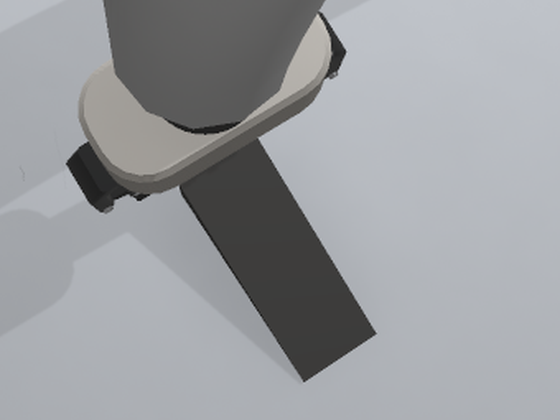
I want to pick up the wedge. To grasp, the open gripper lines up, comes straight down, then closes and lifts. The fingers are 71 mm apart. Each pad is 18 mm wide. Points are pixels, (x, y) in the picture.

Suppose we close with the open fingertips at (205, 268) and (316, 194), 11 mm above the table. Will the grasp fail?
No.
